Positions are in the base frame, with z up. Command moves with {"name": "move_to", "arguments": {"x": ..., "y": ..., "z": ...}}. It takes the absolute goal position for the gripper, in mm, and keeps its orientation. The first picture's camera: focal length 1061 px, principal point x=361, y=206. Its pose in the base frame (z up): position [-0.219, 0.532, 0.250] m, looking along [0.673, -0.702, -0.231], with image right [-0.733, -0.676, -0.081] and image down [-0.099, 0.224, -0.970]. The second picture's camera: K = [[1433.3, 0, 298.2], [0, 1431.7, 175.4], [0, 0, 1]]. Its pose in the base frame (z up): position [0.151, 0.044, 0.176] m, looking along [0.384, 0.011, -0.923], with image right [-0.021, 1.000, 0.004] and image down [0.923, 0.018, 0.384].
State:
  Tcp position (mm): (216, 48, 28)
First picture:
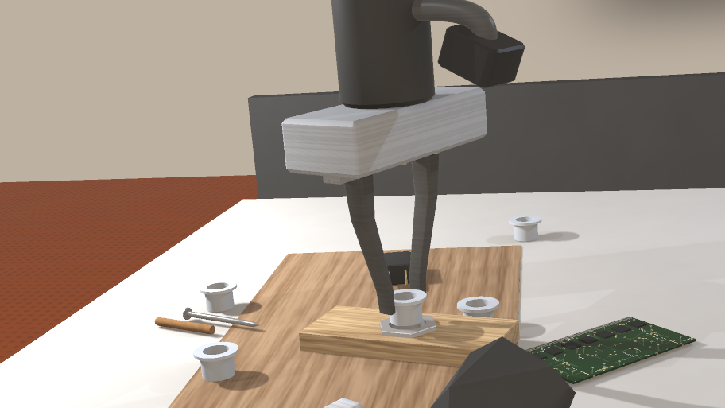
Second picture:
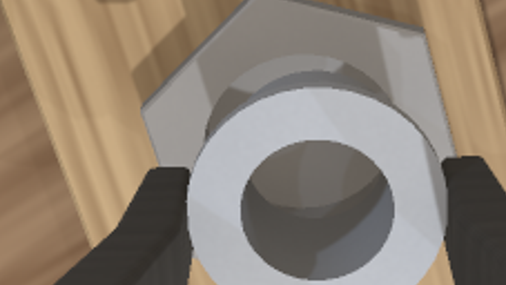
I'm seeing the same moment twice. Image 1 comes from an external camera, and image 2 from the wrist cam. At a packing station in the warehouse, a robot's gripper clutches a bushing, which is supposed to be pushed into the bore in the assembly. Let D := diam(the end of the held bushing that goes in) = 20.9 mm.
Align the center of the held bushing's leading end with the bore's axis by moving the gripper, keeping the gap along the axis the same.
{"name": "move_to", "arguments": {"x": 216, "y": 47, "z": 28}}
